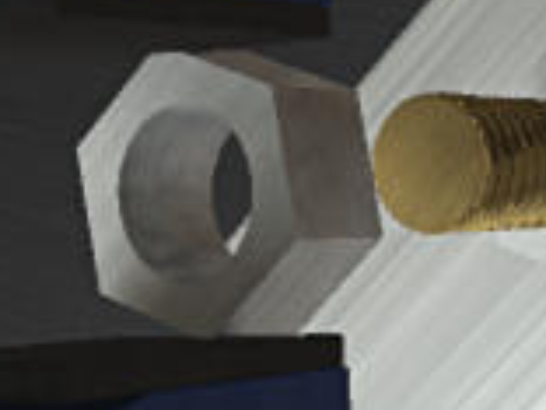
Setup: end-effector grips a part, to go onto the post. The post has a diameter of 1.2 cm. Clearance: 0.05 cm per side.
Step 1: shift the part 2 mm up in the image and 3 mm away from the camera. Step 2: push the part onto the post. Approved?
Not yet. That move goes the wrong way. Shift the part 2 mm up in the image and 3 mm towards the camera. Then push it straight on.
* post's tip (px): (425, 163)
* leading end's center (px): (275, 192)
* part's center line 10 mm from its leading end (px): (185, 192)
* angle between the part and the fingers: 1 degree
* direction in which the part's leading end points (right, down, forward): [0.51, 0.00, 0.86]
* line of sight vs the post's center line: 36 degrees
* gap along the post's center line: 15 mm
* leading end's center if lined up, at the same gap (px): (306, 162)
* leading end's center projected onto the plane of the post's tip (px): (396, 190)
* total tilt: 0 degrees
